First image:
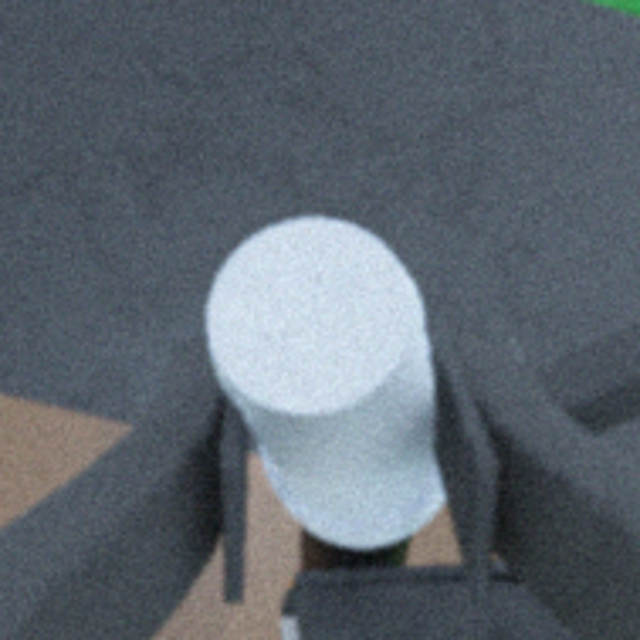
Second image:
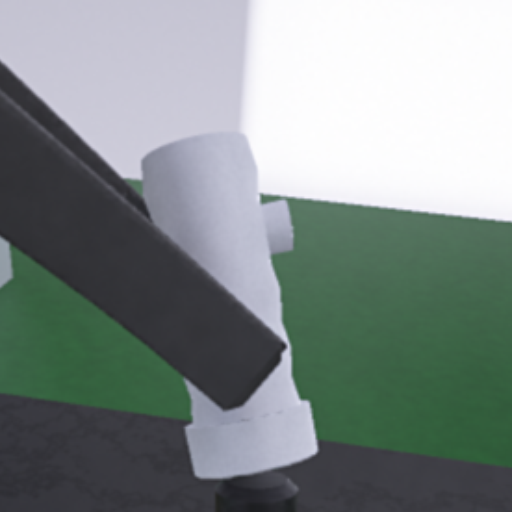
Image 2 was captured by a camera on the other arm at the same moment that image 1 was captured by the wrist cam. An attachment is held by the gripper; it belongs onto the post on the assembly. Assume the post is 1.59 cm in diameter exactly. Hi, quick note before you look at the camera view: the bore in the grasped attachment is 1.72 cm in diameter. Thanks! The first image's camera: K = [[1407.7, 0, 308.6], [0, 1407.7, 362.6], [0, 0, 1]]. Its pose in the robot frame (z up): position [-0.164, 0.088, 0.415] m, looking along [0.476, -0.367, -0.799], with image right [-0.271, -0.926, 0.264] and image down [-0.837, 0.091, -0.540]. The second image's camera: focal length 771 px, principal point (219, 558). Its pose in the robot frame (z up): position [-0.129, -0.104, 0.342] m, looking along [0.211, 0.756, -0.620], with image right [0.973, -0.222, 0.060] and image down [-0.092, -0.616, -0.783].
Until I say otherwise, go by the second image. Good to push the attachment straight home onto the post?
Not yet. Tilt the attachment's back end 12.3 deg right and 8.0 deg toward the camera, pivoting on its leading end. Then push it straight on.
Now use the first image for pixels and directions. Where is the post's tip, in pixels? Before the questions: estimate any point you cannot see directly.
(362, 465)
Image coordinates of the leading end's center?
(363, 455)
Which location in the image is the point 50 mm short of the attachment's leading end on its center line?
(315, 330)
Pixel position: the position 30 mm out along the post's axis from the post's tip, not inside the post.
(374, 348)
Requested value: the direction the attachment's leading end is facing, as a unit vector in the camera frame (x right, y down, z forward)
[0.13, 0.30, 0.95]
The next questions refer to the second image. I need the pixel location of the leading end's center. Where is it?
(256, 463)
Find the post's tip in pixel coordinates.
(256, 478)
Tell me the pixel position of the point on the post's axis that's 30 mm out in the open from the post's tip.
(259, 314)
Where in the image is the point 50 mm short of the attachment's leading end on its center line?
(200, 180)
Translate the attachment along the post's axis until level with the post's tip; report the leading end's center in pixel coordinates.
(255, 478)
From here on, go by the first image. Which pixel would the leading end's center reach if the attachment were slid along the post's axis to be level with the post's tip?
(362, 466)
